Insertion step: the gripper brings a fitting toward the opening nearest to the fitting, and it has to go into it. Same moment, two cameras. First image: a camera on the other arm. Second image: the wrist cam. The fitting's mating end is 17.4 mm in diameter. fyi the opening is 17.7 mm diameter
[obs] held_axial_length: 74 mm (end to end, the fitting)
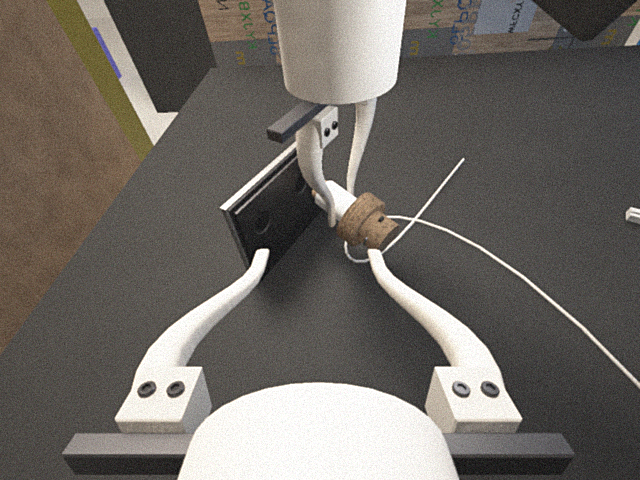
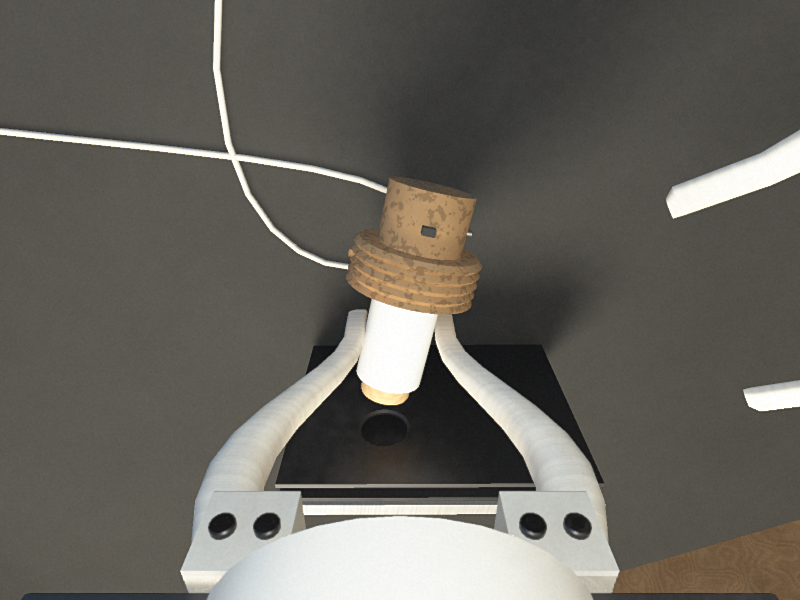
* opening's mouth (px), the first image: [301, 183]
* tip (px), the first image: [318, 188]
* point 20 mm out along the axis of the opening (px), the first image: [320, 190]
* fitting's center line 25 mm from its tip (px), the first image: [340, 204]
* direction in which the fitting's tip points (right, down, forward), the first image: [-0.71, -0.60, 0.37]
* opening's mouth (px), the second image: [384, 427]
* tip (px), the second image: [384, 391]
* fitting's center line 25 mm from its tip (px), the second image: [399, 329]
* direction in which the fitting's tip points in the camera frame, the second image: [-0.21, 0.92, 0.33]
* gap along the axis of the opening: 19 mm
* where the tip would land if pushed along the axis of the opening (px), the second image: [385, 430]
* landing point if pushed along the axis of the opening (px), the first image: [300, 182]
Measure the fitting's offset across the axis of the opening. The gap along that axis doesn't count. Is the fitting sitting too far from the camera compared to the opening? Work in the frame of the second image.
No
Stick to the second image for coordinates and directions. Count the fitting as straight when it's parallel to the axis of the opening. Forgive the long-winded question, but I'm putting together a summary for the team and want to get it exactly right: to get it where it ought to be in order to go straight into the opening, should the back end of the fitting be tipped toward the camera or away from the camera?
Toward
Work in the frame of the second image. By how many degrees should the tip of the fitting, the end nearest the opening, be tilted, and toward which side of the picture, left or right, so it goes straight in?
13° to the right
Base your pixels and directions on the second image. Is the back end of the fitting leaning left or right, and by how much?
Right, 13°
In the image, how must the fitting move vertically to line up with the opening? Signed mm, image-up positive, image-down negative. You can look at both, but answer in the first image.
-1 mm
